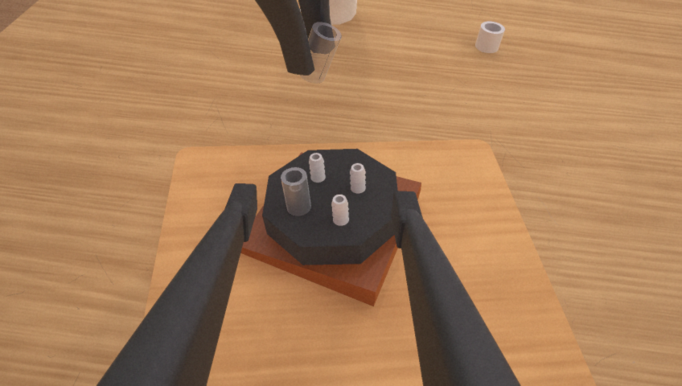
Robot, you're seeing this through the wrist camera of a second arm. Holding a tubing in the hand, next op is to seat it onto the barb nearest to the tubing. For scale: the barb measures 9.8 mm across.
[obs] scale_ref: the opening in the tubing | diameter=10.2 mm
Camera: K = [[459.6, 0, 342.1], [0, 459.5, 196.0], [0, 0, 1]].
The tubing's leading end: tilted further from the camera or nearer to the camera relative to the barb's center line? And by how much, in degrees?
Further, 6°
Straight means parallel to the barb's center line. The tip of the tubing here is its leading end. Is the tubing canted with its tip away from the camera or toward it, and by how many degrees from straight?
Tip away from the camera, 6°
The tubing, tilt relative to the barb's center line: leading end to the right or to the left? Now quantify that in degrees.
Left, 22°
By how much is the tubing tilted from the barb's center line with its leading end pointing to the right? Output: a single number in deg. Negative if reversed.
-22
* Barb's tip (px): (315, 156)
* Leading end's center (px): (311, 74)
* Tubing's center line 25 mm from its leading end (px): (325, 34)
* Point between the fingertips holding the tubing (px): (312, 61)
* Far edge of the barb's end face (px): (315, 153)
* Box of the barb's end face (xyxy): [309, 153, 321, 161]
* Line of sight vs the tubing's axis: 56°
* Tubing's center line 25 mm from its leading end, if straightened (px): (306, 30)
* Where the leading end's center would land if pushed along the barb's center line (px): (320, 157)
